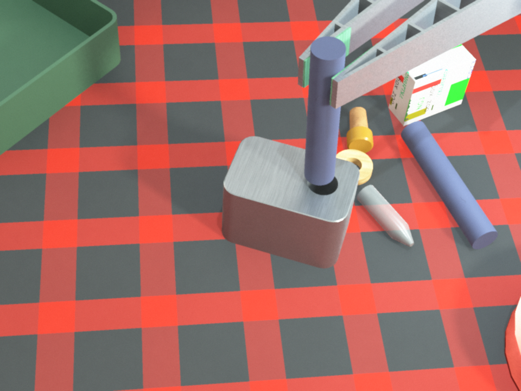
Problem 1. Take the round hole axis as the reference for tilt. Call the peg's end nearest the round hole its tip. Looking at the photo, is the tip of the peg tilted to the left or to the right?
To the right.
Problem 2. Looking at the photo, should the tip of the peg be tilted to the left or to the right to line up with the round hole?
To the left.
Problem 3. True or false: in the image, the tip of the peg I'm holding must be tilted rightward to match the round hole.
False
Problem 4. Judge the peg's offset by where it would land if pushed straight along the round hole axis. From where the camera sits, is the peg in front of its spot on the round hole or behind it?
behind
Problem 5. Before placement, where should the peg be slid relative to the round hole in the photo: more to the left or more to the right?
It should be slid more to the right.
